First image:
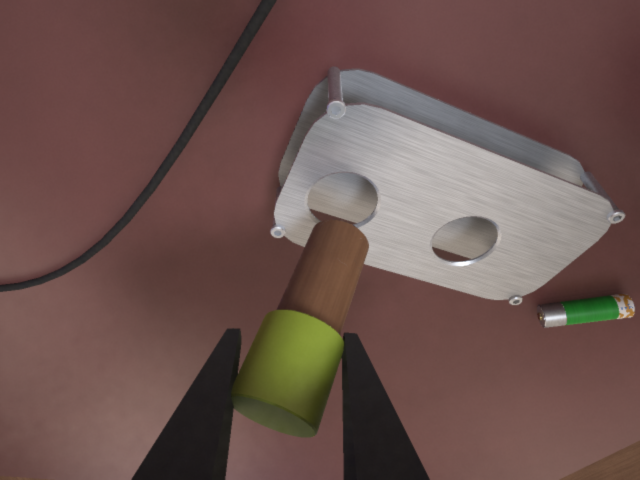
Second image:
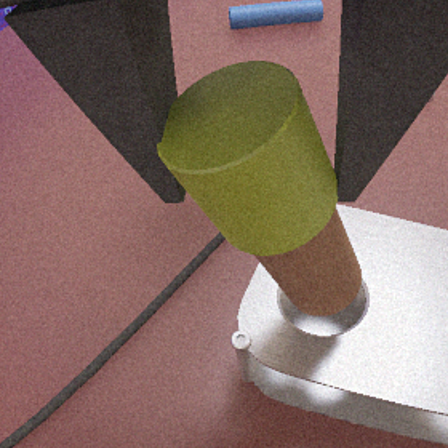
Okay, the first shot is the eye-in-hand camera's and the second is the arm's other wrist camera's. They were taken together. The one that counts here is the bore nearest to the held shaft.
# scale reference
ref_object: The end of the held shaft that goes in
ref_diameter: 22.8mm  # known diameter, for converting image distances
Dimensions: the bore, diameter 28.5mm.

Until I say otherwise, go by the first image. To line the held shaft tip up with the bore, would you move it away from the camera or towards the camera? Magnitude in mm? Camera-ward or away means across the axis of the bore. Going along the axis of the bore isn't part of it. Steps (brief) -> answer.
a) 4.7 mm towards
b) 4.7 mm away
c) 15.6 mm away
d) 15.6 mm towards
The first image: tip at (341,236), bore at (342,202)
The second image: tip at (325,282), bore at (323,295)
Let g be the gap along the axis, d the offset away from the first image's camera, and s the offset to the right in the first image
s ≈ -1.2 mm
In the first image it looks 12.9 mm out along the axis: 0.64 g + 0.77 d = 12.9
In the second image it looks 3.9 mm out along the axis: 0.55 g - 0.8 d + 0.24 s = 3.9
Solving: g = 14.5 mm, d = 4.7 mm
Answer: a
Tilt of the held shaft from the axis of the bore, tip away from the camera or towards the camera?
towards
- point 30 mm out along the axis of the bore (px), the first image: (346,257)
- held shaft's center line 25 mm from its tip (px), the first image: (321,288)
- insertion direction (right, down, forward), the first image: [0.00, -0.70, 0.71]
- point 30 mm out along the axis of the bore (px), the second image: (329,236)
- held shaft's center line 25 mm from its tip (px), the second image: (300,240)
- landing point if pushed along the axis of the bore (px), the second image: (322,308)
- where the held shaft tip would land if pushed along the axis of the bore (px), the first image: (340,211)
